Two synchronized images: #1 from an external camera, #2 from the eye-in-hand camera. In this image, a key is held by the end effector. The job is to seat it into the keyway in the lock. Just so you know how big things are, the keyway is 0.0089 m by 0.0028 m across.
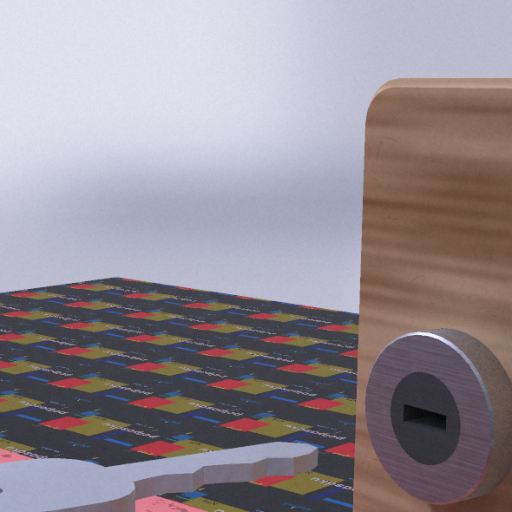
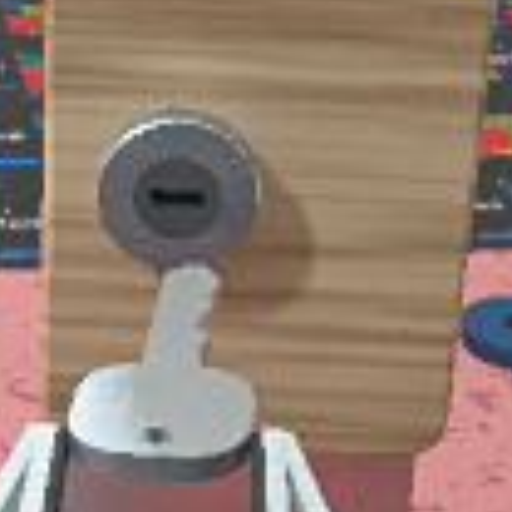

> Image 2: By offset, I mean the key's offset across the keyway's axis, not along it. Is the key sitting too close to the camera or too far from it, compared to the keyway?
Too far

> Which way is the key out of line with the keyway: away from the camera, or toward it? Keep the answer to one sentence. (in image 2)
It is out of line away from the camera.

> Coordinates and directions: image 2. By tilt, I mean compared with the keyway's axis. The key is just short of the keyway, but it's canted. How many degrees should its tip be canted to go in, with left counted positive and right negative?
+5°

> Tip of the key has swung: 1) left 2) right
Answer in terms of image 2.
2

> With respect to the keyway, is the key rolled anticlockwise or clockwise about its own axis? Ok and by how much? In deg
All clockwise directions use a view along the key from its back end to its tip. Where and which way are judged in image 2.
anticlockwise, 1°

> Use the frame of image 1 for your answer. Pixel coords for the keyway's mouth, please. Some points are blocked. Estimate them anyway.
(424, 418)

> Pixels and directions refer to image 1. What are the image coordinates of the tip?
(312, 454)

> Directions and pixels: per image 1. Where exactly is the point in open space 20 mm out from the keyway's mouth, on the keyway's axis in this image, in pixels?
(329, 435)

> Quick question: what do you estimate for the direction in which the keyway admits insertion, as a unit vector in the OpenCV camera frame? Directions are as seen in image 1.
[0.84, -0.06, 0.54]

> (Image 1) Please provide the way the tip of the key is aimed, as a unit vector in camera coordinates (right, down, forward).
[0.88, -0.05, 0.47]

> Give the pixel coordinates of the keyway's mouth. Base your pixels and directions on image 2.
(177, 198)

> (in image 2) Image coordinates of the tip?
(195, 273)

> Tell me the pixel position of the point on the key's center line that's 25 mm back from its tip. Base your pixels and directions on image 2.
(178, 350)

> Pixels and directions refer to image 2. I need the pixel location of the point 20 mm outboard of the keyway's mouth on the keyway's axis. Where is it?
(174, 248)

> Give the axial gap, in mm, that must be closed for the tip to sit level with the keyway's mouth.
26 mm

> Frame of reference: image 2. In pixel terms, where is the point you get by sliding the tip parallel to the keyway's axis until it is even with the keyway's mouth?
(198, 205)

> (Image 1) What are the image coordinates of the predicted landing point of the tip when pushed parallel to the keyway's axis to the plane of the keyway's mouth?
(440, 429)

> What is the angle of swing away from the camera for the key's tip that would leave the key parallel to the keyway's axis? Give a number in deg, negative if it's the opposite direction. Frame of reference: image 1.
4

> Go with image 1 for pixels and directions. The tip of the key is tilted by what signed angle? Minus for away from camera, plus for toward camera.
+4°
